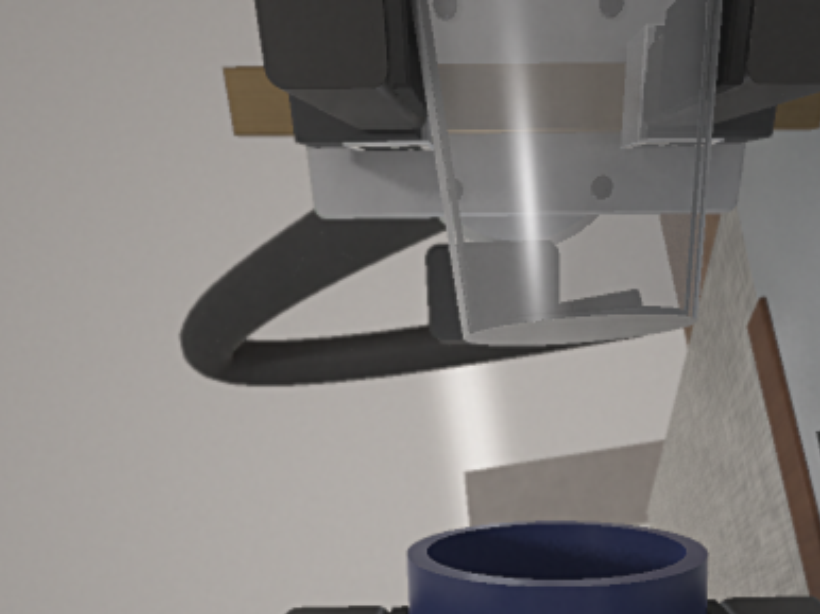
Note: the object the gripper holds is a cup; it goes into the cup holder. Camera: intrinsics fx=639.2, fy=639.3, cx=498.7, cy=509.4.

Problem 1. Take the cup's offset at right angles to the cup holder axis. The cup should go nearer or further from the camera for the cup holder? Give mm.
Nearer, 5.7 mm.
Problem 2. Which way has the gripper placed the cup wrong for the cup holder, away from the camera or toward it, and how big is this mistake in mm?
Away from the camera, 5.7 mm.
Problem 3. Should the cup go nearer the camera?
Yes
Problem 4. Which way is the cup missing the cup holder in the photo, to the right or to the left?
It's missing it to the right.
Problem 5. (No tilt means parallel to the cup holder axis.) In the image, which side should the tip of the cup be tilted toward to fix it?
Left
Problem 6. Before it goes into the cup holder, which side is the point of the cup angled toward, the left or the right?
It's angled toward the right.
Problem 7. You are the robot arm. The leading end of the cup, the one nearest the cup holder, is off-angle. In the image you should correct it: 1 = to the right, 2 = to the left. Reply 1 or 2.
2
